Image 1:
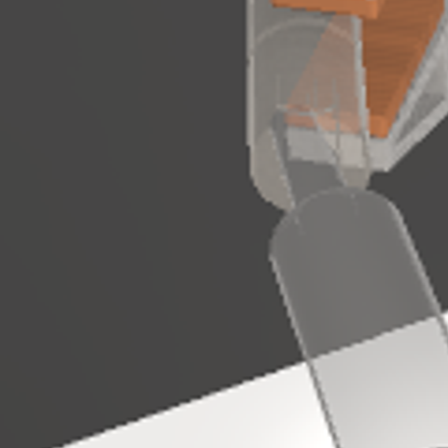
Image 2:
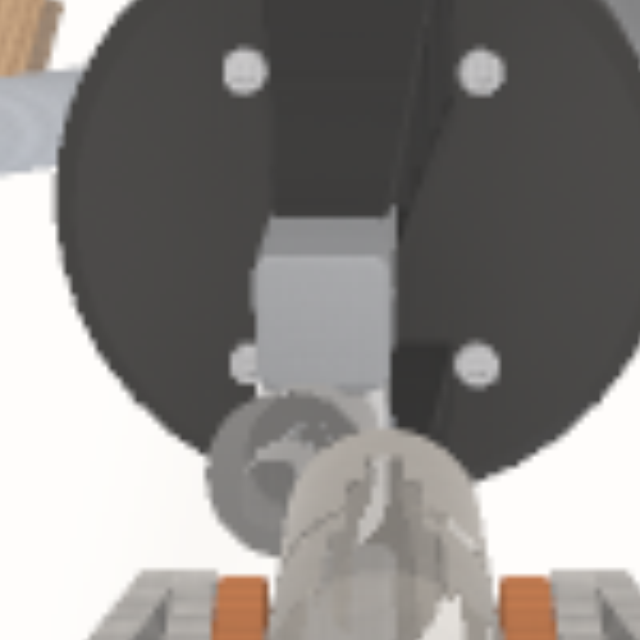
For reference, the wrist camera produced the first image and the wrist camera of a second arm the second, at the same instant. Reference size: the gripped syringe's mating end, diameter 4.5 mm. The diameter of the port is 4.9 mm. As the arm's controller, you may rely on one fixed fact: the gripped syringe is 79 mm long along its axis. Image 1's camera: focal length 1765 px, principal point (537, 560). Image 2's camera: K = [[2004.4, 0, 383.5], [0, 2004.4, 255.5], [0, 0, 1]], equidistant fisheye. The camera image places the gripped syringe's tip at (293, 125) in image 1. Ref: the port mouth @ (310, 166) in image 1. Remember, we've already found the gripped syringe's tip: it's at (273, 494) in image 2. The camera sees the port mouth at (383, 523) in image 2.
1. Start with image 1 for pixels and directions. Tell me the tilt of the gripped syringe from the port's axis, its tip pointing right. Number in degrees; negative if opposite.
-11
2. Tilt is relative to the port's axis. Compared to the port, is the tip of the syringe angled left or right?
Left.
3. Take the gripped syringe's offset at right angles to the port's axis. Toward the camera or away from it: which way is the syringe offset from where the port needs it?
Toward
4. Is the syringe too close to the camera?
Yes.
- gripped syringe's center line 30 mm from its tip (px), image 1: (392, 384)
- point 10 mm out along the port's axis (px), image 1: (314, 246)
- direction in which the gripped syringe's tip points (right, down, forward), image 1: [-0.30, -0.73, 0.62]
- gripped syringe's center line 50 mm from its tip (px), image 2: (314, 444)
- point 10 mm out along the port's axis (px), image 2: (383, 471)
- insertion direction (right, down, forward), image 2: [0.00, 0.15, -0.99]
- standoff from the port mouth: 2.2 mm
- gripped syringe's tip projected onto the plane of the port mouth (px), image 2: (271, 506)
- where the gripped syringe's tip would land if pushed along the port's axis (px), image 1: (292, 108)
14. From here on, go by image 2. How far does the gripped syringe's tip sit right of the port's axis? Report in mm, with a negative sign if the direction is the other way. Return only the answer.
-5.7
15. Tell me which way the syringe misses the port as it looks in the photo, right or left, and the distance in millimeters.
Left, 5.7 millimeters
